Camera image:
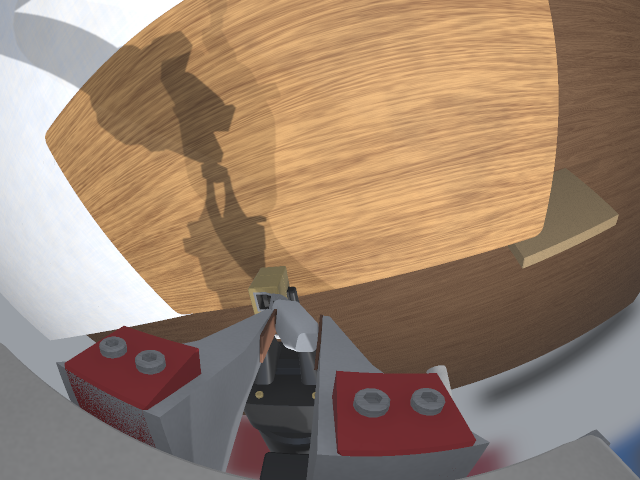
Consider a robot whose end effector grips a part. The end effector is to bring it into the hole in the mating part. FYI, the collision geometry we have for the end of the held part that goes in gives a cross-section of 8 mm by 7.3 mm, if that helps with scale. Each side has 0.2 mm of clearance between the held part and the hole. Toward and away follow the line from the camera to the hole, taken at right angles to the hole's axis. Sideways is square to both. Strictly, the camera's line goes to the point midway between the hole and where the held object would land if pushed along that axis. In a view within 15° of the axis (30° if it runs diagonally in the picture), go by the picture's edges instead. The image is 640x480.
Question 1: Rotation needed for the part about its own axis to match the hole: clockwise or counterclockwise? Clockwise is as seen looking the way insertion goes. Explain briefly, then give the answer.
Across its tip, its midline runs from (270, 301) to (285, 302)
Matched to the hole, that would run from (270, 304) to (285, 300)
So it's rolled about 22° clockwise
Answer: Counterclockwise

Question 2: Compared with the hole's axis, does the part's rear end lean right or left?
Right

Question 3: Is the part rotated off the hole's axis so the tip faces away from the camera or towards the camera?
Away

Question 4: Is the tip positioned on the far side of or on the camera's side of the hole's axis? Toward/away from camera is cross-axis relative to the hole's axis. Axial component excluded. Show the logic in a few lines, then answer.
Tip at (277, 302), hole at (265, 301)
Gap along the axis ≈ 2.1 mm
Pushed straight in, it lands at (278, 299)
Its miss has a component of 6.9 px towards the camera
Scale that way ≈ 1.76 px/mm
Offset = 6.9 / 1.76 = 3.9 mm
Answer: Camera's side
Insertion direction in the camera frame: [0.05, -0.31, 0.95]
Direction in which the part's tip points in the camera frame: [-0.39, -0.14, 0.91]
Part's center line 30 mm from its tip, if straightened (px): (262, 344)
